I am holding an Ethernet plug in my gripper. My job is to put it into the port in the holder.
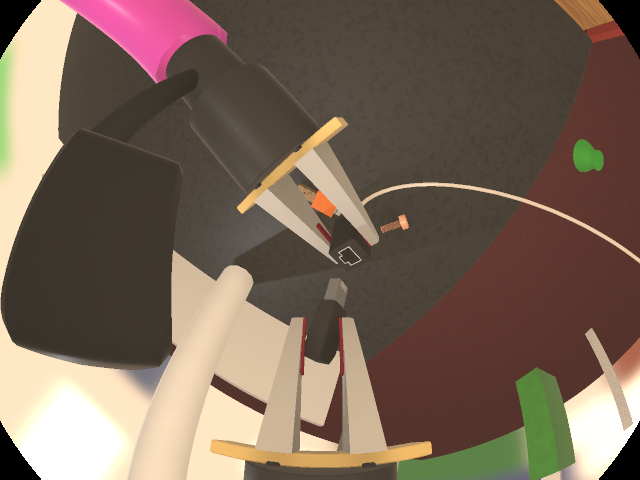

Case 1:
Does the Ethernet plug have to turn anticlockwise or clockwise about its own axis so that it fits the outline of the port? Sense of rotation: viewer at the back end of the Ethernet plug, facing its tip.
Anticlockwise
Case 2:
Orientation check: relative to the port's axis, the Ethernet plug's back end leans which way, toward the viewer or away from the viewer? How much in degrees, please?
Away, 15°
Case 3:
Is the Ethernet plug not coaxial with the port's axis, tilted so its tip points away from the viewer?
No
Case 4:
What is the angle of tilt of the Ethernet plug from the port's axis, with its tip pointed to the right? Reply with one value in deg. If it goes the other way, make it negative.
8
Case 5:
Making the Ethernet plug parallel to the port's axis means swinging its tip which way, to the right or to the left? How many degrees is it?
Left, 8°
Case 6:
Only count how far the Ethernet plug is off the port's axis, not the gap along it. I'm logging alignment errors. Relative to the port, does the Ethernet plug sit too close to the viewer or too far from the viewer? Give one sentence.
It sits too far from the viewer.
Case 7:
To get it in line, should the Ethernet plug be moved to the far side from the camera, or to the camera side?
To the camera side, 9.3 mm.
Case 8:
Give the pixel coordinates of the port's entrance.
(350, 256)
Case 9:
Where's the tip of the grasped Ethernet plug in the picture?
(339, 283)
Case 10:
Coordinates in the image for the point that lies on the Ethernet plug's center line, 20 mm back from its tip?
(330, 314)
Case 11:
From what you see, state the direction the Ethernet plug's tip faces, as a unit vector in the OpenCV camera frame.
[0.27, -0.76, 0.59]
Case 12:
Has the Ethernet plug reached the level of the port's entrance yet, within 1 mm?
No
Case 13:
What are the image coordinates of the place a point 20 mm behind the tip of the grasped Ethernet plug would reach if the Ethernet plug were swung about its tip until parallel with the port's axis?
(335, 310)
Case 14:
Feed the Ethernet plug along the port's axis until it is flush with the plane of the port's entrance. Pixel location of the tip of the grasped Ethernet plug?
(341, 266)
